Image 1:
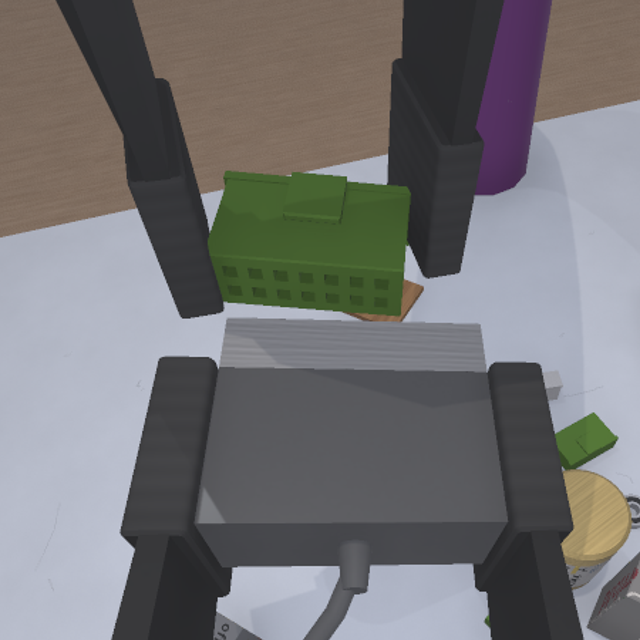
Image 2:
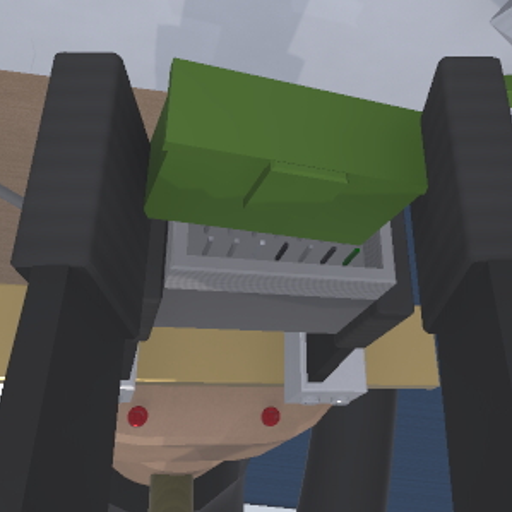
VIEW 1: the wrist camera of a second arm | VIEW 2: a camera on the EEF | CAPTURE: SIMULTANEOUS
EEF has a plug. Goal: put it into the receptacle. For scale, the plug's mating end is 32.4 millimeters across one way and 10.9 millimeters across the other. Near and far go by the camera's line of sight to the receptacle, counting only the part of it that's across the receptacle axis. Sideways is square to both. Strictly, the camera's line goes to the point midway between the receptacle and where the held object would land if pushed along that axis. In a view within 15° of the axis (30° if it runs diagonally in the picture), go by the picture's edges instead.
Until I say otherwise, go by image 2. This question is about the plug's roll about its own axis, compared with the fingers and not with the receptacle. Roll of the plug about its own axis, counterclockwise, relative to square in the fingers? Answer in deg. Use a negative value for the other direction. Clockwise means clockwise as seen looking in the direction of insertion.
0
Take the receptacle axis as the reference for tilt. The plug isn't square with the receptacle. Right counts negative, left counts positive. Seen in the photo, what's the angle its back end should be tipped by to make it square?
4°
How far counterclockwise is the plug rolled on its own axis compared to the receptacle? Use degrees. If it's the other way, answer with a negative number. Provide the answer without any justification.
-1
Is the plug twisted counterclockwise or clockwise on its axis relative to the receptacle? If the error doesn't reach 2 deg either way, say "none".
none
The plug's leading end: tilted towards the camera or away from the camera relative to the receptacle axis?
Towards
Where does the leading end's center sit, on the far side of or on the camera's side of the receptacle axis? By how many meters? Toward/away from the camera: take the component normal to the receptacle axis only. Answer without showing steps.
0.0051 m to the camera's side
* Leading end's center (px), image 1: [307, 287]
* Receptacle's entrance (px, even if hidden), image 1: [356, 353]
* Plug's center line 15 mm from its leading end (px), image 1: [318, 228]
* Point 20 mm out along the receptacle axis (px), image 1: [356, 266]
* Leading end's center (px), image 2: [257, 198]
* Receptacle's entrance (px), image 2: [288, 229]
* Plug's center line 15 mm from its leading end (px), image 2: [292, 149]
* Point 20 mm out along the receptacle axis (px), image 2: [325, 174]
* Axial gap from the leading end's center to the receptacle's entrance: 0.0130 m
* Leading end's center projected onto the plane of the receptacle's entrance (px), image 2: [239, 233]
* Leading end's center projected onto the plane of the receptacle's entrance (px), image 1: [303, 347]
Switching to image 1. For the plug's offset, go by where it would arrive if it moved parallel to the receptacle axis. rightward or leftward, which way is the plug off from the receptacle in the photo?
leftward
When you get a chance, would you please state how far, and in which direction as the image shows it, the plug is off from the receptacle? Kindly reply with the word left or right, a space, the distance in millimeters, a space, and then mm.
left 8.4 mm
